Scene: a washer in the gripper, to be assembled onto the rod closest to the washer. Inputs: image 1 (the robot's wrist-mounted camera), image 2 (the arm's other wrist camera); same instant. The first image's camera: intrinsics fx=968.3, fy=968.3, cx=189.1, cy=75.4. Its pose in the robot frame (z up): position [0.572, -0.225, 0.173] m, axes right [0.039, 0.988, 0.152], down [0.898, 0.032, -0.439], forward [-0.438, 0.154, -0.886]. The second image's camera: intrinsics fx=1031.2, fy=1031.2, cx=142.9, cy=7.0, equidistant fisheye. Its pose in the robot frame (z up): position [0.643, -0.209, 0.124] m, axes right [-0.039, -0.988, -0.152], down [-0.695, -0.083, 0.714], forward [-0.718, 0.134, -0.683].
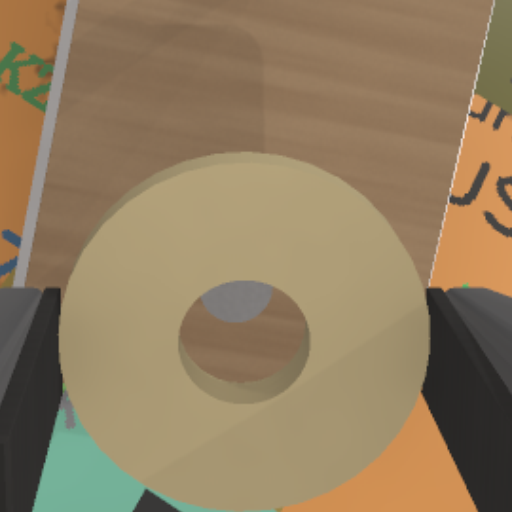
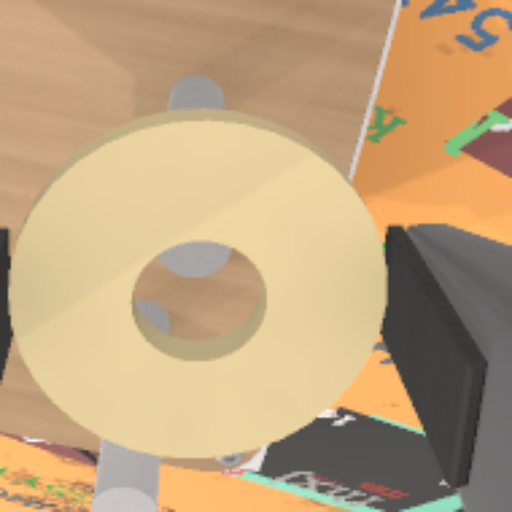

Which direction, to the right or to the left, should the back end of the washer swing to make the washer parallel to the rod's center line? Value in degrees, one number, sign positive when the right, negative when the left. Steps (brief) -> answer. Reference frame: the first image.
Leading end at (241, 323)
10 mm back along its center line: (247, 369)
If it were straight, that would be at (253, 362)
The difference has a component of 7.8 px to the left
At about 10.71 px/mm, that's 7.8 / 10.71 = 0.7 mm
Its back end leans asin(0.7 / 10) = 4° that way, so its leading end points to the right
So: +4

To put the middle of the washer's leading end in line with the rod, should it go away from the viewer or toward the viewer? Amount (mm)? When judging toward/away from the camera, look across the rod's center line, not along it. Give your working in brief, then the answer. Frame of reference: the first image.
The first image: leading end at (241, 323), rod at (236, 286)
The second image: leading end at (197, 283), rod at (193, 244)
Let g be the gap along the axis, d the offset away from the first image's camera, and s the offset to the right in the first image
s ≈ -0.6 mm
In the first image it looks 3.7 mm out along the axis: 0.33 g + 0.94 d + 0.01 s = 3.7
In the second image it looks 4.0 mm out along the axis: 0.46 g - 0.85 d + 0.26 s = 4.0
Solving: g = 9.9 mm, d = 0.5 mm
So: toward, 0.5 mm

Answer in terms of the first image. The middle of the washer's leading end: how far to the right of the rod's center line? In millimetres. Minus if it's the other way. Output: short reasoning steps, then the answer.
Leading end at (241, 323), rod at (236, 286)
Gap along the axis ≈ 10.0 mm
Pushed straight on, it lands at (232, 292)
Its miss has a component of 5.2 px to the left
Scale that way ≈ 8.79 px/mm
Offset = 5.2 / 8.79 = 0.6 mm
So: -0.6

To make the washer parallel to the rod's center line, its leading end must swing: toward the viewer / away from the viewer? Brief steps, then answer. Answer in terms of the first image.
If it were straight, the washer would be seen about 21° from end-on
It's seen about 24° from end-on
Its back end leans 24 - 21 = 3° away from the viewer, so its leading end points toward the viewer
So: away
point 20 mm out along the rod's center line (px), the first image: (257, 355)
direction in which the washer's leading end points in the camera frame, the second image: [0.00, -0.17, 0.98]
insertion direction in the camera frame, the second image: [0.05, -0.24, 0.97]
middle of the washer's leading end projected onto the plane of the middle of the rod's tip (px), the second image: (197, 239)

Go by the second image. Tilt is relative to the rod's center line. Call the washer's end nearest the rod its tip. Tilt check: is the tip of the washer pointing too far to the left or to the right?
left

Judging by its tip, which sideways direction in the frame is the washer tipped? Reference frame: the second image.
Left
